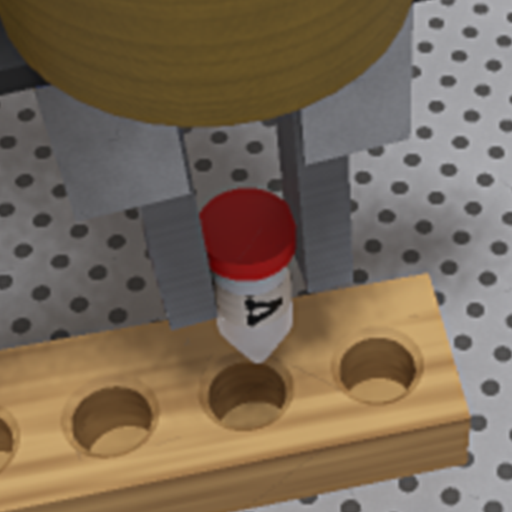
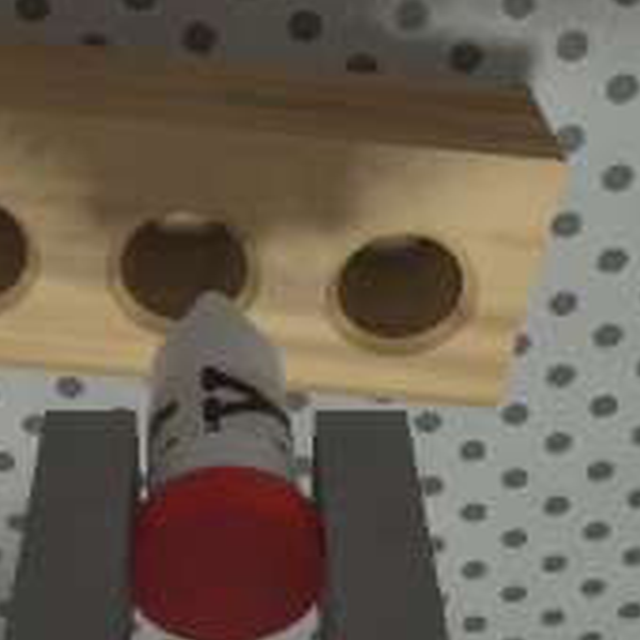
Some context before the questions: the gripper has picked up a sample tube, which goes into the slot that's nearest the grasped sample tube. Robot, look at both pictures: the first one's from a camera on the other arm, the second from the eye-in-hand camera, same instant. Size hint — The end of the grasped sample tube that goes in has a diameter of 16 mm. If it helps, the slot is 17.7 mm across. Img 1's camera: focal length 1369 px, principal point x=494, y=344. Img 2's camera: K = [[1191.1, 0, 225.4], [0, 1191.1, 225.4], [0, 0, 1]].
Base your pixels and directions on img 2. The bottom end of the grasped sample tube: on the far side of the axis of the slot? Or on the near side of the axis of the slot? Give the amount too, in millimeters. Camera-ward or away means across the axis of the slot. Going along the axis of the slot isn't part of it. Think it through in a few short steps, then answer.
Img 2: tip at x=213, y=304, slot at x=183, y=275
Img 1: tip at x=258, y=355, slot at x=246, y=389
Let g be the gap along the axis, d the offset away from img 2's camera, and s the offset to the right in img 2
s ≈ 4.1 mm
In img 2 it looks 3.5 mm out along the axis: 0.56 g + 0.83 d - 0.02 s = 3.5
In img 1 it looks 7.1 mm out along the axis: 0.53 g - 0.85 d + 0.07 s = 7.1
Solving: g = 9.5 mm, d = -2.1 mm
=> 2.1 mm to the near side
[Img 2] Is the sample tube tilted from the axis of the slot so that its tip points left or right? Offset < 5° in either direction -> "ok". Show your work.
Tip at x=213, y=304
30 mm back along its center line: x=221, y=464
If it were straight, that would be at x=211, y=465
The difference has a component of 10.1 px right
At about 9.28 px/mm, that's 10.1 / 9.28 = 1.1 mm
Its tail end leans asin(1.1 / 30) = 2° that way, so its tip points left
=> ok
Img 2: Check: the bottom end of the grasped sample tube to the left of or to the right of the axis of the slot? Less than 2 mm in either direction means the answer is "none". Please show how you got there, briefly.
Tip at x=213, y=304, slot at x=183, y=275
Gap along the axis ≈ 9.6 mm
Pushed straight in, it lands at x=213, y=264
Its miss has a component of 30.1 px right
Scale that way ≈ 7.33 px/mm
Offset = 30.1 / 7.33 = 4.1 mm
=> right
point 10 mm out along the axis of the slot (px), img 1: x=242, y=366
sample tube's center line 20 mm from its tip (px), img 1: x=253, y=302
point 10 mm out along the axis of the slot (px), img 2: x=181, y=318
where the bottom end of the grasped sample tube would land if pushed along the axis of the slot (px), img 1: x=262, y=378
